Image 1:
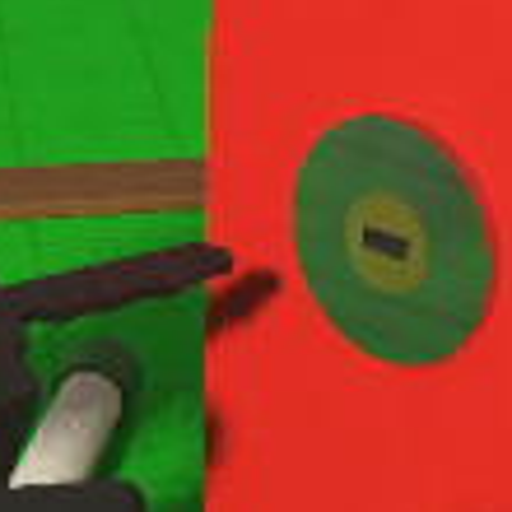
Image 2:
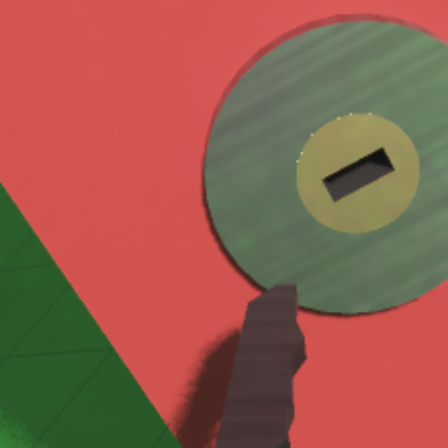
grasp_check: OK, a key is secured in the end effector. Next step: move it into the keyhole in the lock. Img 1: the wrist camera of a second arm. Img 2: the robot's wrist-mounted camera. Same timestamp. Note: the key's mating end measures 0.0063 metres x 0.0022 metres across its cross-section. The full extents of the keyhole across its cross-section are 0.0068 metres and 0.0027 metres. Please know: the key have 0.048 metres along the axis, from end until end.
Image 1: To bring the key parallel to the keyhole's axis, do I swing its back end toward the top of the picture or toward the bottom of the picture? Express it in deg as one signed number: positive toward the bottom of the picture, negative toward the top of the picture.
7
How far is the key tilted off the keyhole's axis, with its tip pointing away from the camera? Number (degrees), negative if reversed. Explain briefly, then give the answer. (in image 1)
If it were straight, the key would be seen about 47° from end-on
It's seen about 58° from end-on
Its back end leans 58 - 47 = 11° further from the camera, so its tip points nearer to the camera
=> -11
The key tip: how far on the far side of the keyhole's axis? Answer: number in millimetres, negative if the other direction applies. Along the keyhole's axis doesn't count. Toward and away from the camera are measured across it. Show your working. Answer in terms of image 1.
Image 1: tip at (229, 260), keyhole at (385, 243)
Image 2: tip at (287, 295), keyhole at (358, 174)
Let g be the gap along the axis, d the offset away from image 1's camera, and s the offset downward in image 1
s ≈ -5.1 mm
In image 1 it looks 17.3 mm out along the axis: 0.69 g + 0.73 d + 0.01 s = 17.3
In image 2 it looks -9.8 mm across the axis (right is positive): -0.77 d + 0.64 s = -9.8
Solving: g = 16.2 mm, d = 8.5 mm
=> 8.5
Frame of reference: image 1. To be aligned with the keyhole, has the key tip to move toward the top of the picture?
No
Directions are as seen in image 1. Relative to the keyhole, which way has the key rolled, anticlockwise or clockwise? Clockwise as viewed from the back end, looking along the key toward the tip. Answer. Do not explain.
Clockwise
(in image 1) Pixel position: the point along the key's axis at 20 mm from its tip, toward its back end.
(81, 295)
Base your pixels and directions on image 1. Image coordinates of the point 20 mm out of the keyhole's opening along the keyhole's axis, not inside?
(271, 292)
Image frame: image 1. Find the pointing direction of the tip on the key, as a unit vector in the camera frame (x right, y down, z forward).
[0.83, -0.26, 0.49]
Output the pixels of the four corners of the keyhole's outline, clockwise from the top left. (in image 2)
(321, 179), (382, 146), (395, 169), (334, 202)
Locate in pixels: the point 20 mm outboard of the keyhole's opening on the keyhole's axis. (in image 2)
(389, 260)
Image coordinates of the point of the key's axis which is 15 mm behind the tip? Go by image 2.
(269, 388)
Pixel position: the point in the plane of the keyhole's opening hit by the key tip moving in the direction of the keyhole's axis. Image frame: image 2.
(270, 223)
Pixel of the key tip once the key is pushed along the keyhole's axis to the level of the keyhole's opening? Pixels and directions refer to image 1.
(321, 223)
